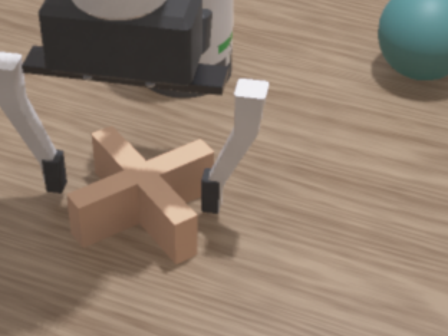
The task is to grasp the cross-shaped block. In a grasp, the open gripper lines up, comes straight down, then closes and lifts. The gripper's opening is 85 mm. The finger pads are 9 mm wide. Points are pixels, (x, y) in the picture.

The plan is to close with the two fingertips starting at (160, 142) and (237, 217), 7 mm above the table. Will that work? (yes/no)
yes
